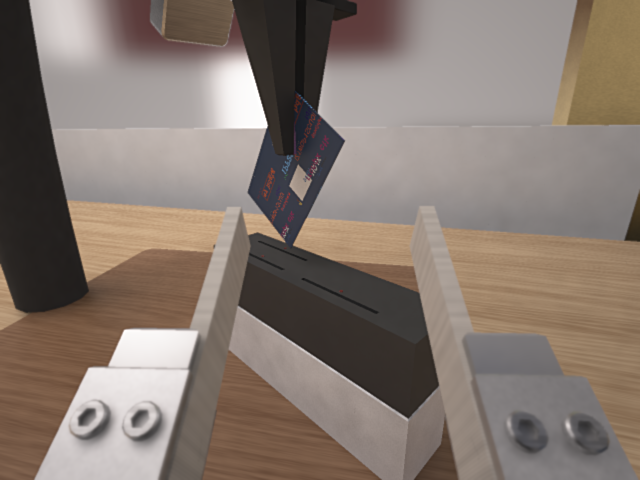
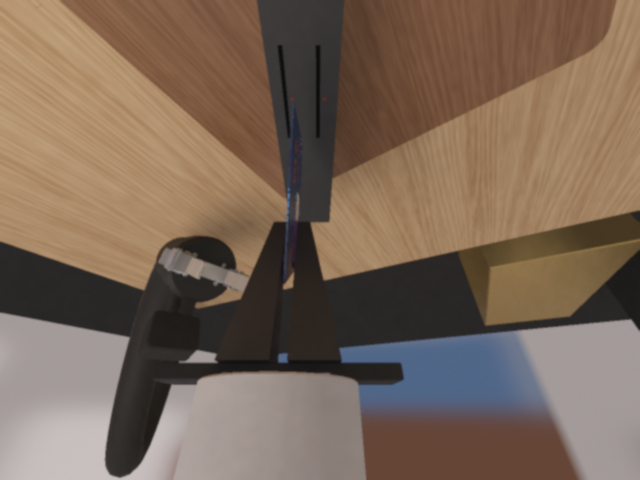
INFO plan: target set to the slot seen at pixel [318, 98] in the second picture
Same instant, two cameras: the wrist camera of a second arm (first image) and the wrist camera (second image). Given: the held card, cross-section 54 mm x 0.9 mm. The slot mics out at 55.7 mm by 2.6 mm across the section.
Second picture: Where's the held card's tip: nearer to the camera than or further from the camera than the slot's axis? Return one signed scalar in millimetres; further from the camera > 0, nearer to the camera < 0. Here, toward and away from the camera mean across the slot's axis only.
3.1

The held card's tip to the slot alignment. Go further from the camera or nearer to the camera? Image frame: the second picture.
Nearer

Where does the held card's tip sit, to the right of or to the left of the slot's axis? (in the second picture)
Left

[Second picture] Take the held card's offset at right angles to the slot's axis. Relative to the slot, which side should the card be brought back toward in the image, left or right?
Right

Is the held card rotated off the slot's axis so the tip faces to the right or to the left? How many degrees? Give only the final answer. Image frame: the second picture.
Right, 1°

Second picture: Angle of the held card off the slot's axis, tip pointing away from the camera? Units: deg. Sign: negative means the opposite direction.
-35

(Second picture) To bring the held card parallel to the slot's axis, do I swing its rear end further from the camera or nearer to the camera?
Nearer

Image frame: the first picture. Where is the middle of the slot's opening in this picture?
(280, 250)

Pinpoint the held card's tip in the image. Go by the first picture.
(268, 219)

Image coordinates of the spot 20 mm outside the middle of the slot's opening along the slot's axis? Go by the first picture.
(279, 224)

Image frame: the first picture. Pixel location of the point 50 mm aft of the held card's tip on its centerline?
(290, 162)

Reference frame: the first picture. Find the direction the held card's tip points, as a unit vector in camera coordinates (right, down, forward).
[-0.35, 0.62, 0.70]

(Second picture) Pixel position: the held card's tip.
(298, 126)

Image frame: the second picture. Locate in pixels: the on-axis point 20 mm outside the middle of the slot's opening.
(318, 116)

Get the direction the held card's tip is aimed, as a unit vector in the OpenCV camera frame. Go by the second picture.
[0.05, -1.00, -0.01]

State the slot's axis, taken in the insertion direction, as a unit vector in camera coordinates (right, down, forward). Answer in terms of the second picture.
[0.00, -0.83, 0.56]

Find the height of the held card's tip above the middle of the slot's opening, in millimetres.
26.4 mm

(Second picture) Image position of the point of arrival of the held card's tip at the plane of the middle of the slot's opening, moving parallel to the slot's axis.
(300, 102)

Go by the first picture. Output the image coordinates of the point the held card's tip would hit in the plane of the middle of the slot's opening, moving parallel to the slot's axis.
(270, 255)

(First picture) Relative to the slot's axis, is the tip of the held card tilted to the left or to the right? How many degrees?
Left, 18°
